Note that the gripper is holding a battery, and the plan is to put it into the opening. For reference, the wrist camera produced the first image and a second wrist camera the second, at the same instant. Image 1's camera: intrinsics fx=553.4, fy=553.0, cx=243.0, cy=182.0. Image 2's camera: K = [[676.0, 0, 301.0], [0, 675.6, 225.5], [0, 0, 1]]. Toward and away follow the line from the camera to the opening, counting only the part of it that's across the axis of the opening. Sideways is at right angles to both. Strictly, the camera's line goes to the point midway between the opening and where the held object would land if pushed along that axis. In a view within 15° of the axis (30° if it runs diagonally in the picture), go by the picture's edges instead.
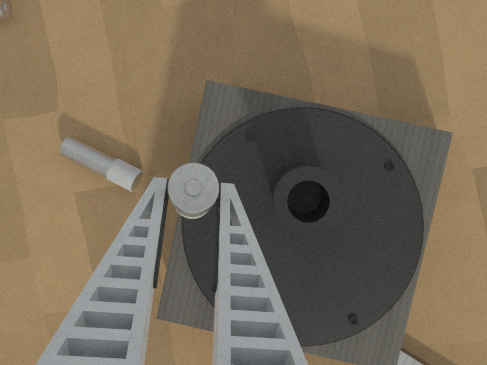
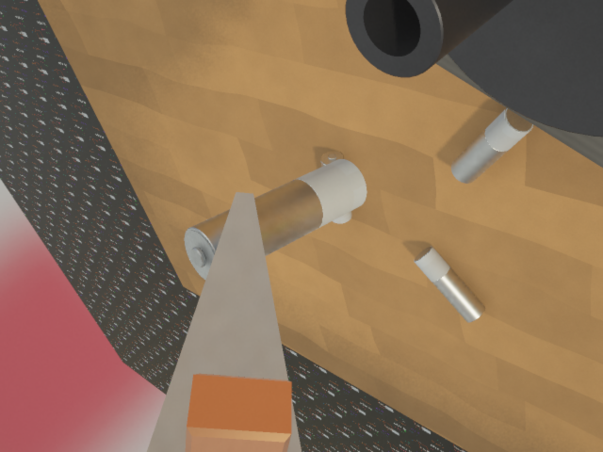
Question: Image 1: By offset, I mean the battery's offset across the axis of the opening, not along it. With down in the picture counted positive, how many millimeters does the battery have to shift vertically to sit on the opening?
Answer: 1.7 mm
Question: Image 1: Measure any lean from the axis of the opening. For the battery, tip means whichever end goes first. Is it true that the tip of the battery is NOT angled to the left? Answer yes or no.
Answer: no
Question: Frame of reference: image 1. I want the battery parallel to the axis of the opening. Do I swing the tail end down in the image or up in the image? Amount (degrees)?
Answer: Down, 9 degrees
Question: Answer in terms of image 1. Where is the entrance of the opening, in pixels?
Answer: (308, 201)
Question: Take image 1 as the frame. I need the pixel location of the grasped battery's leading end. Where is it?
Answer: (192, 199)
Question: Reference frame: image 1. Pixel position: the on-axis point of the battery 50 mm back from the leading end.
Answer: (193, 187)
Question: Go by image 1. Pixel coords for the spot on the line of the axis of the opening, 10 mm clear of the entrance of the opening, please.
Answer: (310, 204)
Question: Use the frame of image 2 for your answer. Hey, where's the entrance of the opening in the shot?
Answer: (391, 24)
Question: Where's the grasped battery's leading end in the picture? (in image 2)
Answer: (348, 183)
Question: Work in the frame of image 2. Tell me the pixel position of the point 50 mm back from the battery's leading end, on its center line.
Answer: (200, 255)
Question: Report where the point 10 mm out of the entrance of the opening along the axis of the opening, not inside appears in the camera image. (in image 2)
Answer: (367, 41)
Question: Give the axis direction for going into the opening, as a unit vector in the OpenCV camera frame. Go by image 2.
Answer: [0.63, -0.56, 0.54]
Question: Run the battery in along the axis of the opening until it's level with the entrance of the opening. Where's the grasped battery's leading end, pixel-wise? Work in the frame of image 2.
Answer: (373, 161)
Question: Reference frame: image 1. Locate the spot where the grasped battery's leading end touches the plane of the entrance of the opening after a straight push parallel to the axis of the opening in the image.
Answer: (196, 196)
